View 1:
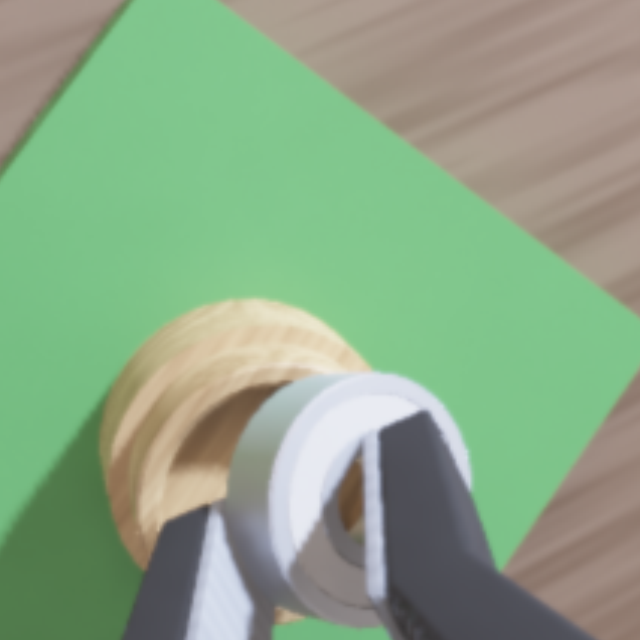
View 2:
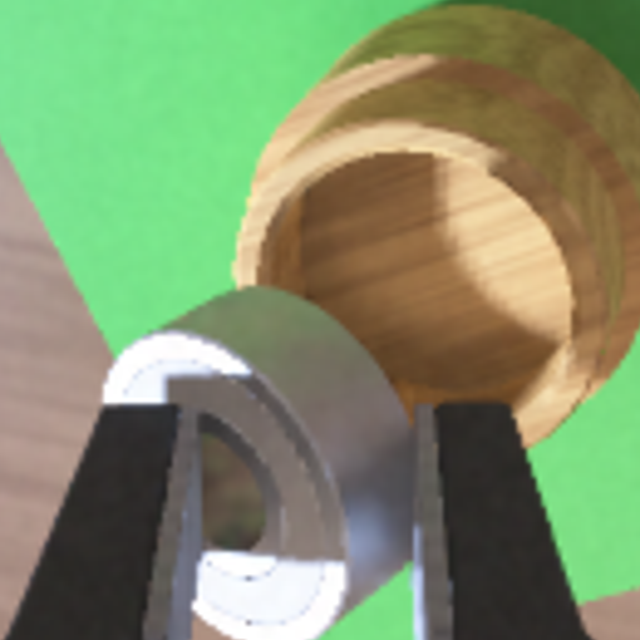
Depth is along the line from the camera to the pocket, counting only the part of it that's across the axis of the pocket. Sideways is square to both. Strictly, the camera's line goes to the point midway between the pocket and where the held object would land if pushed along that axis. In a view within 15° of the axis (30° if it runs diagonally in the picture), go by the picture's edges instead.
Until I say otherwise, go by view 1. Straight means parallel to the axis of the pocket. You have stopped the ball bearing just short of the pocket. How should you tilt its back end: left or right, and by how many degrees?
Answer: Left, 24.3°
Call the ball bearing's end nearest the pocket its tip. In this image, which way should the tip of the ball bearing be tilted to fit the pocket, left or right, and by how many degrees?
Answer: Right, 24.3 degrees
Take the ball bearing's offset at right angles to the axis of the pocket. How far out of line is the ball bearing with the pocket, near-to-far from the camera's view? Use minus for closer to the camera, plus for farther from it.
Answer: -3.7 mm
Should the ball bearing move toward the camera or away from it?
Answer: away
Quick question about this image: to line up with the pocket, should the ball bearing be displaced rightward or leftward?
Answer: It should be displaced leftward.
